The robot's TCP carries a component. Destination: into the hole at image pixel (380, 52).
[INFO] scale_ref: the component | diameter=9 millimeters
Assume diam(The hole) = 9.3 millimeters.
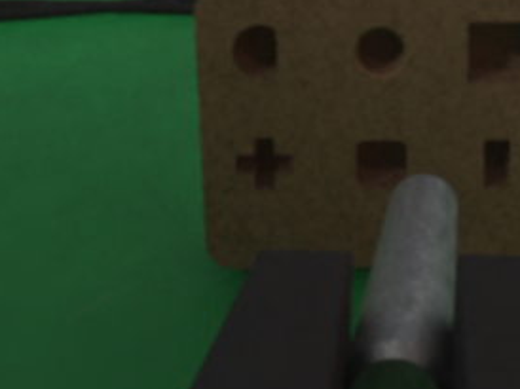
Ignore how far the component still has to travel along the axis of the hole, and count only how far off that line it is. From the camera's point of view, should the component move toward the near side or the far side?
Toward the near side.
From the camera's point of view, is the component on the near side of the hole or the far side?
The far side.
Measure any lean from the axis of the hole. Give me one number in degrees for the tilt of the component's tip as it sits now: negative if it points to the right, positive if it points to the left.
-4°
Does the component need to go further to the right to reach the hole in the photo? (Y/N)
N
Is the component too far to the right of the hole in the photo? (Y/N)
Y
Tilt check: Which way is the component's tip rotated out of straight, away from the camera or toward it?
The tip is rotated 6° away from the camera.
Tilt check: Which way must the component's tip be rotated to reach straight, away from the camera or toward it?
The tip must be rotated 6° toward the camera.
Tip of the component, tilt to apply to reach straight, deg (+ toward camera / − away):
6°
